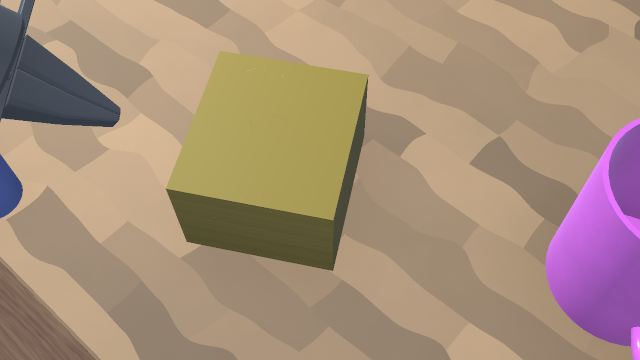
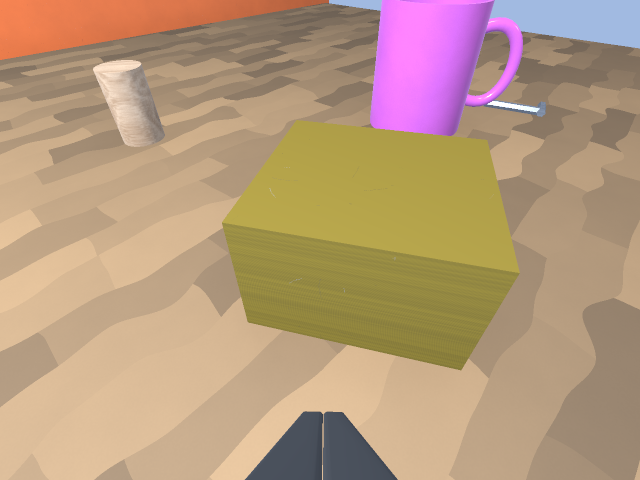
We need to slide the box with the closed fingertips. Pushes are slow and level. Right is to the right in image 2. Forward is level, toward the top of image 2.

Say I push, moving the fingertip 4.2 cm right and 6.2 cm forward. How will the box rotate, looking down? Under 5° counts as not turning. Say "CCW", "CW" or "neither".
CCW

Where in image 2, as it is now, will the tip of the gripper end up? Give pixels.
(425, 259)

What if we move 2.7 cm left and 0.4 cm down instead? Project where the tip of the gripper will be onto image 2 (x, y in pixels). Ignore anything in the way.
(225, 428)

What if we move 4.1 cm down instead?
(322, 466)

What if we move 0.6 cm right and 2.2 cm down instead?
(340, 449)

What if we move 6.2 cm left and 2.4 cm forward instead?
(130, 344)

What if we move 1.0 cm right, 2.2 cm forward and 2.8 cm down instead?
(349, 386)

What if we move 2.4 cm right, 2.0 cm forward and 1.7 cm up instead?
(408, 325)

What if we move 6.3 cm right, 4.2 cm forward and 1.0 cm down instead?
(487, 314)

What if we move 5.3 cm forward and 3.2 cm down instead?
(322, 322)
